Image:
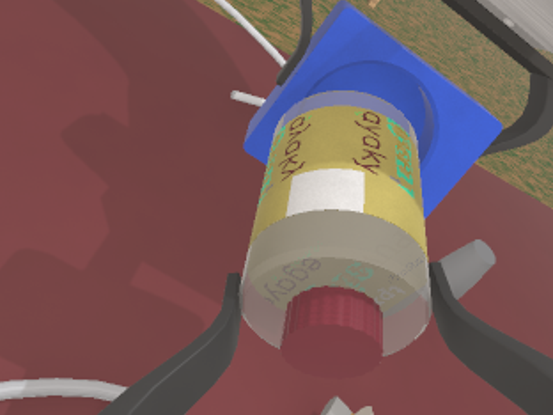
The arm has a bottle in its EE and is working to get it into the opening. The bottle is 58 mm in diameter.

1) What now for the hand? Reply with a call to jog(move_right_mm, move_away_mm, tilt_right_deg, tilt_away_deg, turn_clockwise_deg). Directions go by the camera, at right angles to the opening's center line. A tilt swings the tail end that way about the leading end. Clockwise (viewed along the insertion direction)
jog(10.9, 5.4, 11, -18, 0)
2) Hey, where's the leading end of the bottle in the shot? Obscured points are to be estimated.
(345, 146)
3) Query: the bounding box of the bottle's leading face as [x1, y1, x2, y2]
[278, 91, 411, 193]
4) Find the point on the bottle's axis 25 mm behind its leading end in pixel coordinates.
(342, 190)
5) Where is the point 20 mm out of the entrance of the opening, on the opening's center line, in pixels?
(373, 147)
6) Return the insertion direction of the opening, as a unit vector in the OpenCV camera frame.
[-0.07, -0.32, 0.94]
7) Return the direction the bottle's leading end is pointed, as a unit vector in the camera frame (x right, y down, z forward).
[0.05, -0.62, 0.78]
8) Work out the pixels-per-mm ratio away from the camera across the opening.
2.1
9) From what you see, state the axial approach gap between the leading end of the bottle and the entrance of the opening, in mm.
23.8
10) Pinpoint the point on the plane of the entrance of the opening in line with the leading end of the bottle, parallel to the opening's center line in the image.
(340, 127)
